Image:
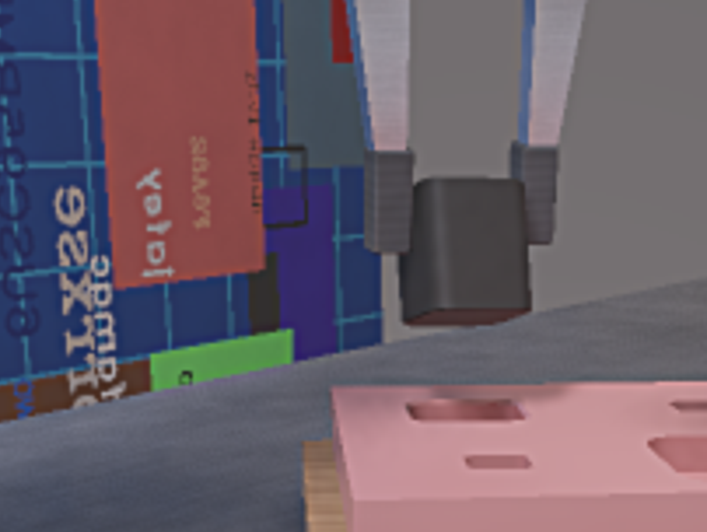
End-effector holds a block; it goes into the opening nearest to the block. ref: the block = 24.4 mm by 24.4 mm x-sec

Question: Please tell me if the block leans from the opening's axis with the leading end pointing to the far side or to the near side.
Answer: Near side
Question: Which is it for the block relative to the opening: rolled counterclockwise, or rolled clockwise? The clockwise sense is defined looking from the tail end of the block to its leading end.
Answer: Counterclockwise
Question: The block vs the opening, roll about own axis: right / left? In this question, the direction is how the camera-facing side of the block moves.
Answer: Right
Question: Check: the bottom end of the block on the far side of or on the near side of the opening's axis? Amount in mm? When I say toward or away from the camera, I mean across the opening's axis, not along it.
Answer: Hard to tell from this view: somewhere between 10.0 mm to the near side and 8.0 mm to the far side. I'd look again from closer, or from another side.
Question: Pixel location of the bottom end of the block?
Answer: (466, 318)
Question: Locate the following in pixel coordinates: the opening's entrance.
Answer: (466, 410)
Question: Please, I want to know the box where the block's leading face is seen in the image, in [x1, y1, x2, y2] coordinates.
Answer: [398, 310, 537, 326]
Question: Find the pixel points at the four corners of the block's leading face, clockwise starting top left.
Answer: (398, 326), (437, 310), (537, 310), (493, 326)
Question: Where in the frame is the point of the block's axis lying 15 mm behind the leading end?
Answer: (461, 250)
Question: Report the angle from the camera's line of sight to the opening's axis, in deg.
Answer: 79
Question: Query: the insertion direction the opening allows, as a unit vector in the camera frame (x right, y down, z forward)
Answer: [-0.01, 0.95, 0.32]
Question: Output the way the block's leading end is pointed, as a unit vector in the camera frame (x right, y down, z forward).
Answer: [0.07, 1.00, 0.06]
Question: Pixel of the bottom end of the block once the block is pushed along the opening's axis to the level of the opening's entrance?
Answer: (466, 410)
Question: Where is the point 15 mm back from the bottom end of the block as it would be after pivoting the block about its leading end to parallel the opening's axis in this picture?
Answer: (466, 249)
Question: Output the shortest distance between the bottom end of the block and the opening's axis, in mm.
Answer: 0.1
